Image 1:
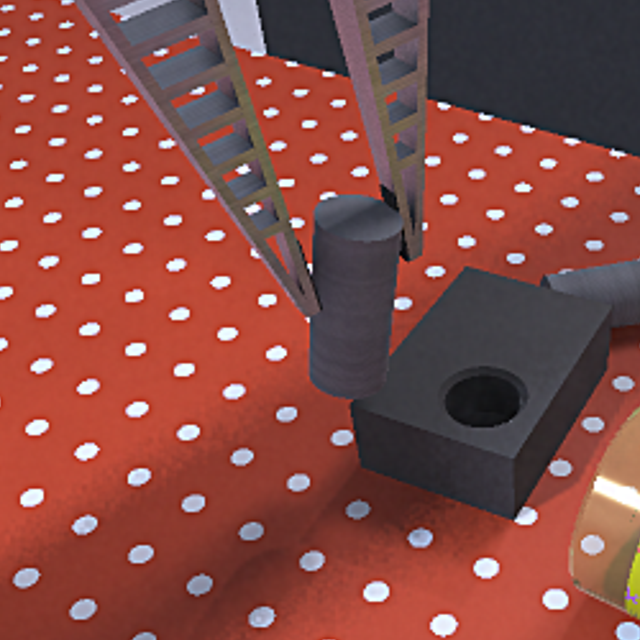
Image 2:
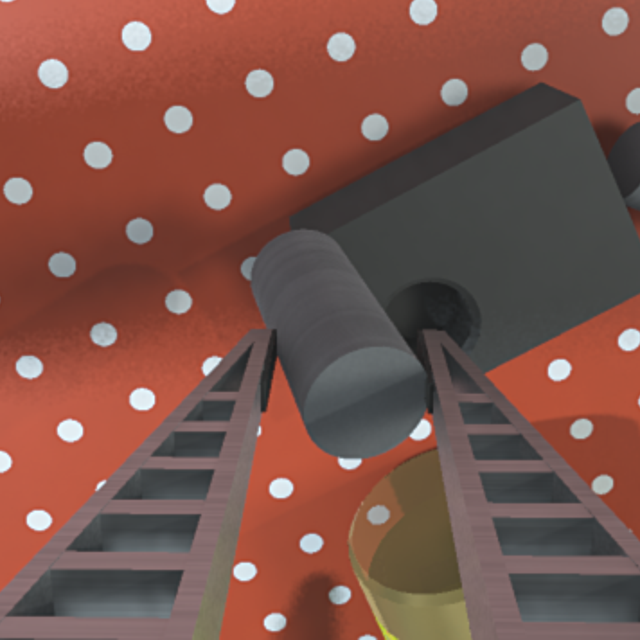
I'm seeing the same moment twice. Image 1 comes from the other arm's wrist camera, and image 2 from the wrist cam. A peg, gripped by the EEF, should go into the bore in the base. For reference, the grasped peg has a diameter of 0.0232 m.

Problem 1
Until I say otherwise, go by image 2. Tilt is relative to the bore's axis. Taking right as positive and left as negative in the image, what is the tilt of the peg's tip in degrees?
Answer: -9°

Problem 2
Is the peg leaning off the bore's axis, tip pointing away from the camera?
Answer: no

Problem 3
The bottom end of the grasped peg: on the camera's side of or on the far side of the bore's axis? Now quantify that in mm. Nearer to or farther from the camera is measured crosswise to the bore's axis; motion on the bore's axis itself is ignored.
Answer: camera's side, 30 mm
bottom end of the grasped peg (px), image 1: [347, 373]
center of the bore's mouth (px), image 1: [482, 396]
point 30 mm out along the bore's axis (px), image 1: [479, 318]
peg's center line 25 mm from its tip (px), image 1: [352, 304]
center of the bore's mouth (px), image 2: [428, 327]
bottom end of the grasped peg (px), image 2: [299, 275]
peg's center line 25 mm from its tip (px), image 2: [327, 327]
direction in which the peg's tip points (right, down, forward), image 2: [-0.28, -0.36, 0.89]
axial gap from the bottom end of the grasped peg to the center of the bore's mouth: 13 mm
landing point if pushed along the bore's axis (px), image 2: [297, 255]
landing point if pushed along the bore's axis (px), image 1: [353, 404]

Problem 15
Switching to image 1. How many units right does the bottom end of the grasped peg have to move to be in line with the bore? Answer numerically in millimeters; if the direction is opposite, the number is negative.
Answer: 40
